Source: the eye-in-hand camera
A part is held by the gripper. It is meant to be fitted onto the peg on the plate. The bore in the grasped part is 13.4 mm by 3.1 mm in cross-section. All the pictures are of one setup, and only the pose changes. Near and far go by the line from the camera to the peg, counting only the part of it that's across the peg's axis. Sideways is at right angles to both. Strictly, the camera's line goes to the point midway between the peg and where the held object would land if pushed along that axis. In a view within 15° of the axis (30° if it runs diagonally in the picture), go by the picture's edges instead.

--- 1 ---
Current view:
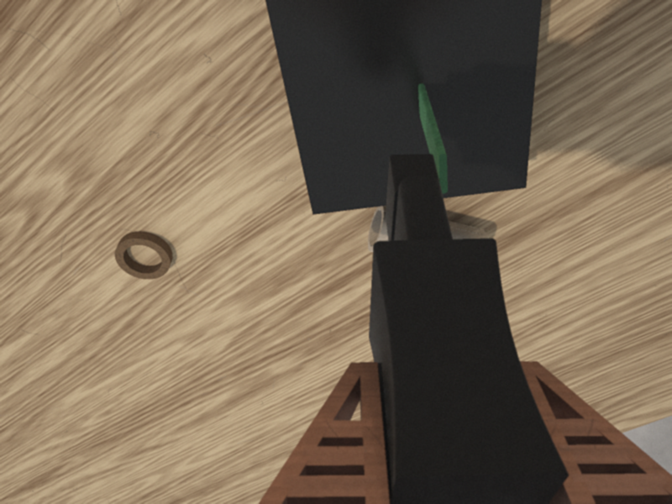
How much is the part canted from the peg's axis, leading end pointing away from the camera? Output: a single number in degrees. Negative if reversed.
-7
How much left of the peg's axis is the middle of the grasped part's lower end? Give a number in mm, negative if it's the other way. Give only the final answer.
9.7
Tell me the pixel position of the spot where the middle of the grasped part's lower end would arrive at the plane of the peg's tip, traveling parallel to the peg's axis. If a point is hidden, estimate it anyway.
(406, 177)
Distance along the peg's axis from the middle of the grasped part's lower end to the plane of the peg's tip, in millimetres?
4.9 mm

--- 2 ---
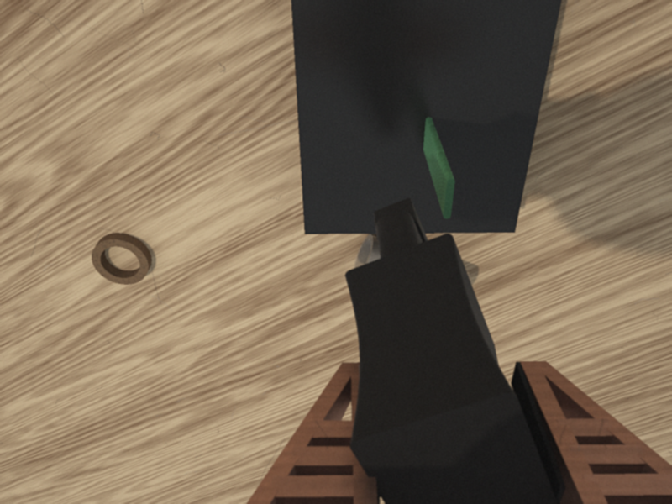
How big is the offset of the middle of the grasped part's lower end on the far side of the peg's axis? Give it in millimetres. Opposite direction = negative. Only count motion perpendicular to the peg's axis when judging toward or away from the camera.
6.3
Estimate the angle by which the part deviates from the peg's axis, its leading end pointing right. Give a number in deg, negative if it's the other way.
-2
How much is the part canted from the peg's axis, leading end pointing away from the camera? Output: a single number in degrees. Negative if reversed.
4
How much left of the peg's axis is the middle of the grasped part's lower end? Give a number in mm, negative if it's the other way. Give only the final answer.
14.0
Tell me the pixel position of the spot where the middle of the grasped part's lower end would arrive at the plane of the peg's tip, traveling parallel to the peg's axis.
(403, 230)
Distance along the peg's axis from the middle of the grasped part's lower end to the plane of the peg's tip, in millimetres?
2.8 mm

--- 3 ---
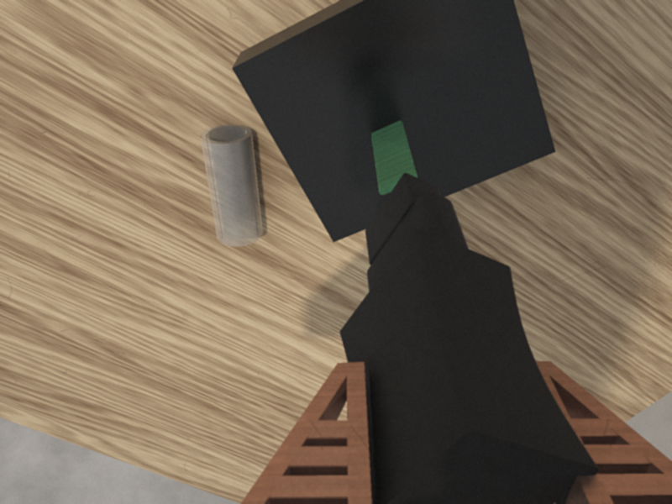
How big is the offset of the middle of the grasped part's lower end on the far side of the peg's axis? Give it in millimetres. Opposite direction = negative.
-3.1
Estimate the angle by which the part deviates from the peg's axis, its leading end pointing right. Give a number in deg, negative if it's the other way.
-1
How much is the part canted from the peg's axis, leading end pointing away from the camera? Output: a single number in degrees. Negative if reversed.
-5
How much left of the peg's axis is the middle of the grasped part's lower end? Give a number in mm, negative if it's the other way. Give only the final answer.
0.7
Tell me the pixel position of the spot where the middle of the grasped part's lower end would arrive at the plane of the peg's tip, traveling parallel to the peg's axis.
(394, 176)
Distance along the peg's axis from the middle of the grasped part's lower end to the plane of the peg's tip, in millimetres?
19.9 mm

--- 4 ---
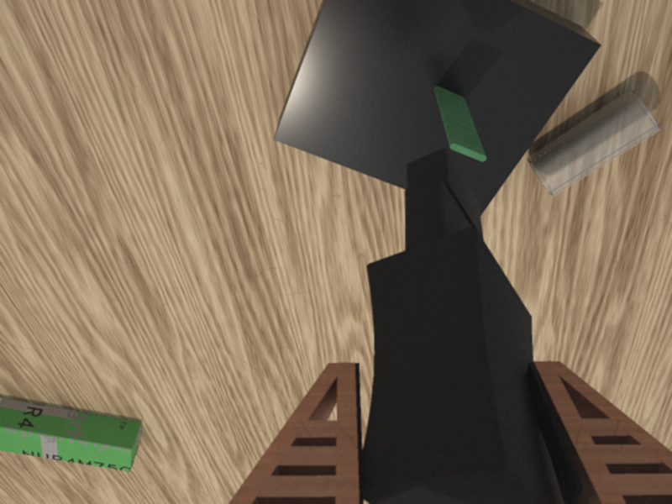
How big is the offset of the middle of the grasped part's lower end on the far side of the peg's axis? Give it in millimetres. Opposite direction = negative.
-10.5
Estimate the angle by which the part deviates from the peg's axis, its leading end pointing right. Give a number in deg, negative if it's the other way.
6
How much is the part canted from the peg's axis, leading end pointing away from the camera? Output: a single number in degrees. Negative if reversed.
-7
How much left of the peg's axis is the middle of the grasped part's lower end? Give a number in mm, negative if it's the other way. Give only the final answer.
8.9
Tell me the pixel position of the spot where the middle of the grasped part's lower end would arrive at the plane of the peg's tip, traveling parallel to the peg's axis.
(431, 132)
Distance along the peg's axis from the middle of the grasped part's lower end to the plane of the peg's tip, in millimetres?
29.6 mm

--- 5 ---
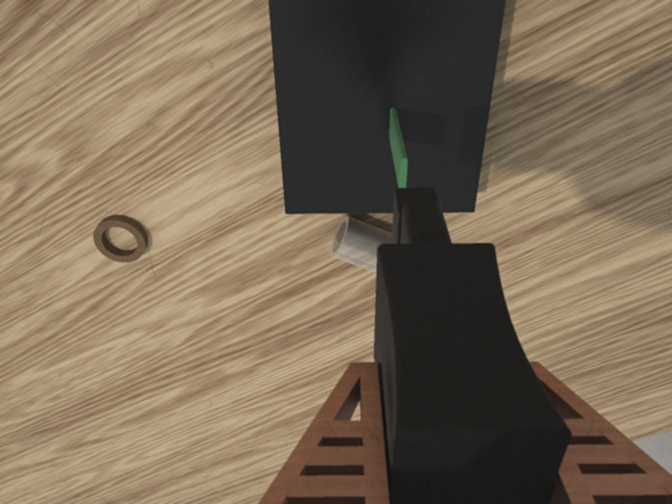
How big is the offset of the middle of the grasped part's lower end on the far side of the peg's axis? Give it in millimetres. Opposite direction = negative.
0.0
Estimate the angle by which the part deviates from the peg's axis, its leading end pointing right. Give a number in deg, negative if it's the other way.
0
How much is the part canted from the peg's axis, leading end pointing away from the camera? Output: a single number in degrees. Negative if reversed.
0
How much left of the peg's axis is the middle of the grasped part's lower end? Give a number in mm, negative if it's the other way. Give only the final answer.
0.0
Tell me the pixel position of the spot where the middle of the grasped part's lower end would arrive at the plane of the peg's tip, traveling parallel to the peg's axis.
(403, 176)
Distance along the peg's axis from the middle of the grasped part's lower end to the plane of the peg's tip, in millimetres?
27.2 mm

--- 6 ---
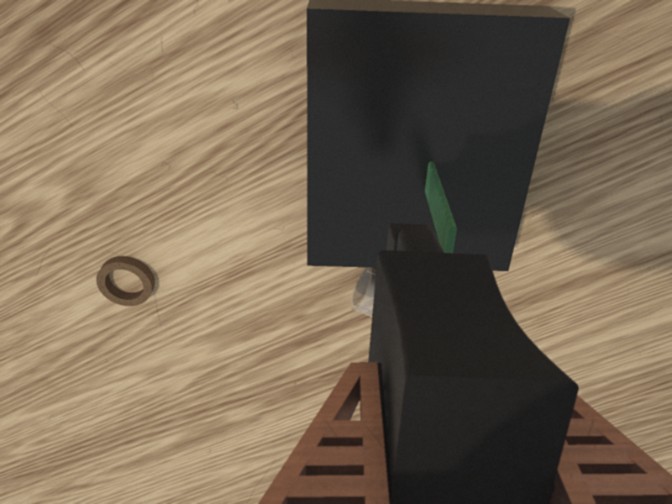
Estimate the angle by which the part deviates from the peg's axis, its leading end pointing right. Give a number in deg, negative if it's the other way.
-4
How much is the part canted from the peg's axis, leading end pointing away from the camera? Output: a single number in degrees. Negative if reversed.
10
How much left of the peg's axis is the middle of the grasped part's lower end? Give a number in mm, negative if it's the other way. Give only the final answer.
13.6
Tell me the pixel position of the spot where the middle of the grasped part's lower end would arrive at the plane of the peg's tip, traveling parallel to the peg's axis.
(403, 250)
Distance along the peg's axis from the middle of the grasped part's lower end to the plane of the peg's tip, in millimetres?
4.3 mm

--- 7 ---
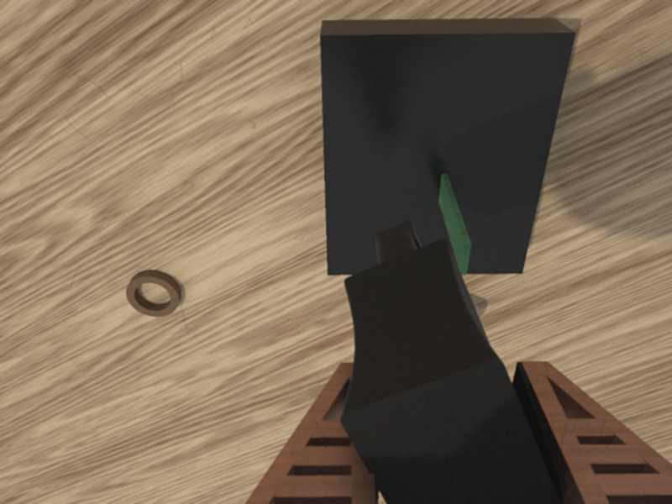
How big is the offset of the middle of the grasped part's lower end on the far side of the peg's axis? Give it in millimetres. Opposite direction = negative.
-10.9
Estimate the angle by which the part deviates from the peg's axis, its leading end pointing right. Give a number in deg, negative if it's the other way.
-3
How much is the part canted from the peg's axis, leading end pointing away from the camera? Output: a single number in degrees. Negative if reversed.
12
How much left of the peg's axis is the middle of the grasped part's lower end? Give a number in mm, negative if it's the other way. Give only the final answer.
16.7
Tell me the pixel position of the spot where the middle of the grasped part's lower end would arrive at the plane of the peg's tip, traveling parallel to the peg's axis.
(403, 243)
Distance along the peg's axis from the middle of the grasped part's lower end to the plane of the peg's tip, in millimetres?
8.2 mm

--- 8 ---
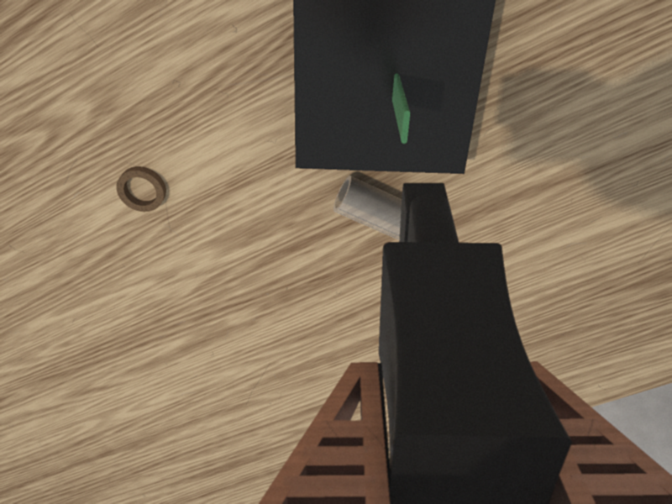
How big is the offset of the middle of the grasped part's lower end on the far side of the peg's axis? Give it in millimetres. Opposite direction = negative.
0.3
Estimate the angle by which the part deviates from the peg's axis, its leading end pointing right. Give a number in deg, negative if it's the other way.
2
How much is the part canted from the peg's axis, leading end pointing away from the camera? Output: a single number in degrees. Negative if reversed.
-1
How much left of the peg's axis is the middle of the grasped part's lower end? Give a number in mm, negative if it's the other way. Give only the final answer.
1.9
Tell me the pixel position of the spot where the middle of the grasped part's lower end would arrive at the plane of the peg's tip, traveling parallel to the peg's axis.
(400, 129)
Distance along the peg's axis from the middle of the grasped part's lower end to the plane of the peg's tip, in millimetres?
62.0 mm
